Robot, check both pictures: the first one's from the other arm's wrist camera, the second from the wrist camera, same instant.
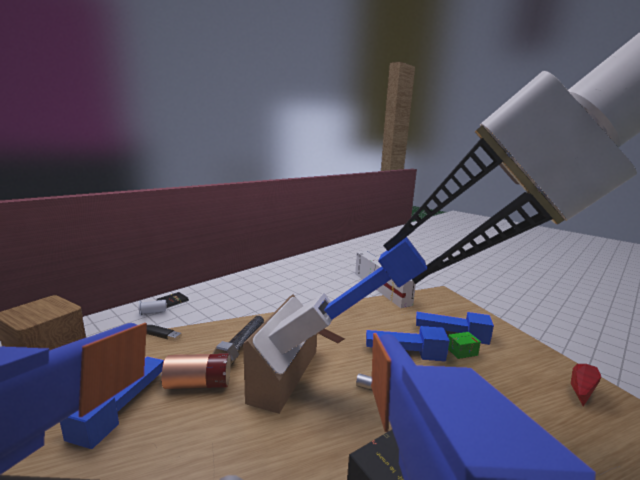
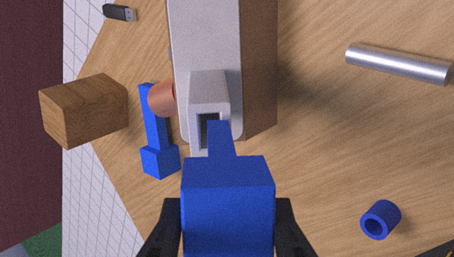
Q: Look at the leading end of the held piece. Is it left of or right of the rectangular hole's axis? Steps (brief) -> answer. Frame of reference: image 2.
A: Leading end at [218, 138], rectangular hole at [210, 131]
Gap along the axis ≈ 3.0 mm
Pushed straight in, it lands at [217, 136]
Its miss has a component of 7.2 px right
Scale that way ≈ 1.86 px/mm
Offset = 7.2 / 1.86 = 3.9 mm
Final answer: right
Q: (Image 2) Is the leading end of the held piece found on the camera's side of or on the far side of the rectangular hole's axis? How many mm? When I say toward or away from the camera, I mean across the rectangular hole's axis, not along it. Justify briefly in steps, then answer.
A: Image 2: leading end at [218, 138], rectangular hole at [210, 131]
Image 1: leading end at [330, 311], rectangular hole at [326, 308]
Let g be the gap along the axis, d the offset away from image 2's camera, and s the offset to the right in image 2
s ≈ 3.9 mm
In image 2 it looks 3.7 mm out along the axis: 0.42 g + 0.91 d - 0.02 s = 3.7
In image 1 it looks 1.6 mm out along the axis: 0.87 g - 0.48 d + 0.1 s = 1.6
Solving: g = 2.9 mm, d = 2.8 mm
Final answer: 2.8 mm to the far side
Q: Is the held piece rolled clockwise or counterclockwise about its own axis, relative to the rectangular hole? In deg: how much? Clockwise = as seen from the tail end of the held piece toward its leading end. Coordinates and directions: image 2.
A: 3° clockwise
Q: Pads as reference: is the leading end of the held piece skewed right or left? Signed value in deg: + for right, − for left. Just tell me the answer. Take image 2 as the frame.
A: -3
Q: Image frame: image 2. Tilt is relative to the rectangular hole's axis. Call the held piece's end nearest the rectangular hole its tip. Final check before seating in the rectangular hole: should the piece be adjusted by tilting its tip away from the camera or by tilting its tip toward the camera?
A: It should be adjusted by tilting its tip 9° toward the camera.
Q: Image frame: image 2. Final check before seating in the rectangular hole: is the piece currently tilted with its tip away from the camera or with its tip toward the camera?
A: It is tilted with its tip 9° away from the camera.
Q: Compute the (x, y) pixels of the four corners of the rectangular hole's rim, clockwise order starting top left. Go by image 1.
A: [325, 299], [333, 308], [326, 318], [318, 308]
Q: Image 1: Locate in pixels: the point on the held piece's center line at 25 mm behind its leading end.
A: [351, 296]
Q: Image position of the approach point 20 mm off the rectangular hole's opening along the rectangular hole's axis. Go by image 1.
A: [342, 298]
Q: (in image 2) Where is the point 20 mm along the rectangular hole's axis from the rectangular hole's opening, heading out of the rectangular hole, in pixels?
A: [211, 149]
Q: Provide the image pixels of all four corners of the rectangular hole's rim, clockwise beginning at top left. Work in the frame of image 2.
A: [198, 114], [219, 113], [221, 148], [200, 149]
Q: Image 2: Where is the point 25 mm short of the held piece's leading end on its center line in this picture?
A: [219, 154]
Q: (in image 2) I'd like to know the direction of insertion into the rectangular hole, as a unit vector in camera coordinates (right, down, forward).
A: [-0.06, -0.42, 0.91]
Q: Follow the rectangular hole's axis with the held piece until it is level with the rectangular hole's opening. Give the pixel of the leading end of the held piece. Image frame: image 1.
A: [327, 313]
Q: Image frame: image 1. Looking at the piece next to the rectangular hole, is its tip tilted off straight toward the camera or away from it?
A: Its tip is tilted off toward the camera.
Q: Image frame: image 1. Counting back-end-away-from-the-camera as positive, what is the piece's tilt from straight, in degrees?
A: 8 degrees
